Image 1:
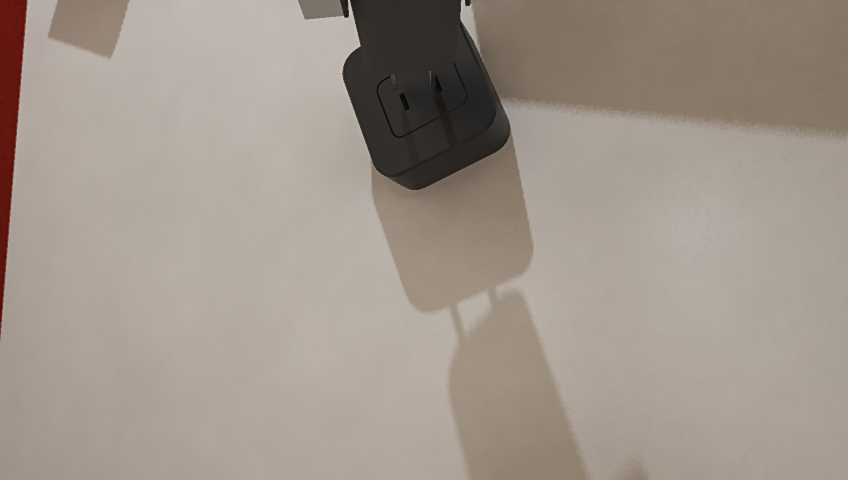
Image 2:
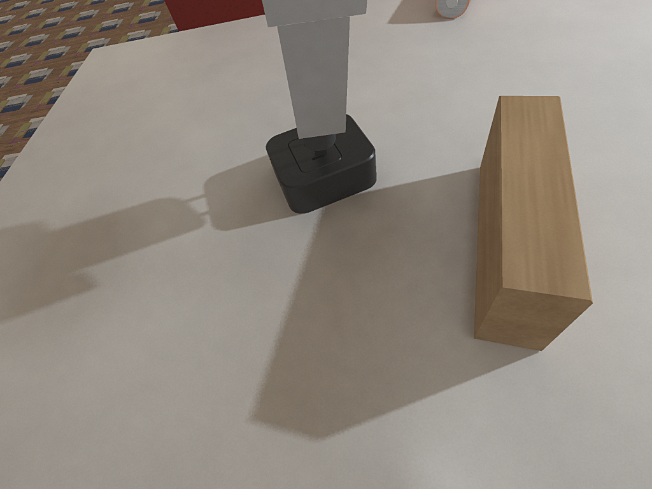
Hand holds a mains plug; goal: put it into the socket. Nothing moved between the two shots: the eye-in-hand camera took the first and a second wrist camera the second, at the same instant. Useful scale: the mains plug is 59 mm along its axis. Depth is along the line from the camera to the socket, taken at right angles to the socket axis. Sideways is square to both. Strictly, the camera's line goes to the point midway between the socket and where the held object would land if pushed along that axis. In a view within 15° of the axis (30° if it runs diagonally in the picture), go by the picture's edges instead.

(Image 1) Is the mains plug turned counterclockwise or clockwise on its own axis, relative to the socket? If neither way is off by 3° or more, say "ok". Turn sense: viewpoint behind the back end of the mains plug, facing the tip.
Clockwise
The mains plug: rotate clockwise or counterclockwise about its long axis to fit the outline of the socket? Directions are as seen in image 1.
Counterclockwise
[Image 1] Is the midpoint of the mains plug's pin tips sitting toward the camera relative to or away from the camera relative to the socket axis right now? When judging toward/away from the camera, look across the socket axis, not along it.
Away
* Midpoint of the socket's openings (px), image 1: [420, 92]
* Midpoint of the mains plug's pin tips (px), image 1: [413, 81]
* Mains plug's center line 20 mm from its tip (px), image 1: [410, 45]
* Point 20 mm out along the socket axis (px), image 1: [395, 67]
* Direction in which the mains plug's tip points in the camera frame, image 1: [0.03, 0.26, 0.96]
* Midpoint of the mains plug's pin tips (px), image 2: [319, 143]
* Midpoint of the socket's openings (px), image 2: [314, 150]
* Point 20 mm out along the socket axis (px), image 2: [306, 118]
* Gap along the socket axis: 2.7 mm
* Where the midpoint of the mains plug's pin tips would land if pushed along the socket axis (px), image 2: [319, 147]
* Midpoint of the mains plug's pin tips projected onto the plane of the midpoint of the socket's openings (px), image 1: [416, 84]
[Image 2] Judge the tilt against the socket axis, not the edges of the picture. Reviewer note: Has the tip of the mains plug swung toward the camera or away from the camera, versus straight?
The tip has swung 20.6° away from the camera.
